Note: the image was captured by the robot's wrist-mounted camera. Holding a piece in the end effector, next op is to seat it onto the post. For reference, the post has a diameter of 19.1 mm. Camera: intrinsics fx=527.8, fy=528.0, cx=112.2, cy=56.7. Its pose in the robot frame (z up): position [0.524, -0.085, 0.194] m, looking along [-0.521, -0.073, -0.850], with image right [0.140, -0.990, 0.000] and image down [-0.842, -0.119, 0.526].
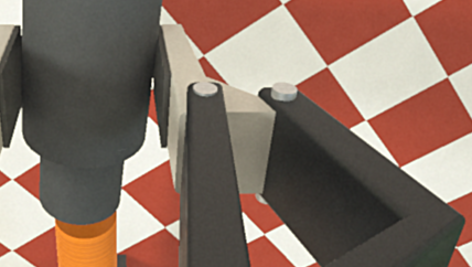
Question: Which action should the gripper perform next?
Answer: Swing the piece's back end 5° left and 6° closer to the camera, pivoting on its leading end. Shift the piece 1 mm right and 2 mm farther from the camera. Then guide it straight on.
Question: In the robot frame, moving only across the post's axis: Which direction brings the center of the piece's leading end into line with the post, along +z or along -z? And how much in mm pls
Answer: -z, 2 mm
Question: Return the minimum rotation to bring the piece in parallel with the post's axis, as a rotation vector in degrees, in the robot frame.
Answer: [1, -6, 4]
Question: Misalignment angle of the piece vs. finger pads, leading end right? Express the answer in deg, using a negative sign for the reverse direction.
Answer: -4
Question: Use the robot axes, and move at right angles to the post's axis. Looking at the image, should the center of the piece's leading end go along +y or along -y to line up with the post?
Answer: -y
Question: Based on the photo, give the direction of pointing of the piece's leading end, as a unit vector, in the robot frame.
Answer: [-0.99, -0.06, 0.11]
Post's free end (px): (85, 213)
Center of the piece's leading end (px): (80, 196)
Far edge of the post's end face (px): (84, 190)
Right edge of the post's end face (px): (116, 211)
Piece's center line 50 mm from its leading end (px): (89, 41)
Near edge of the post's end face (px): (86, 238)
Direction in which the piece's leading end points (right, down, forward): [-0.08, 0.90, 0.43]
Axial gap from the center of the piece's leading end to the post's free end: 9 mm
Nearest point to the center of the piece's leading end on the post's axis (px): (84, 192)
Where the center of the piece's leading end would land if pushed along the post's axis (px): (81, 217)
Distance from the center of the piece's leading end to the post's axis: 2 mm
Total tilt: 8°
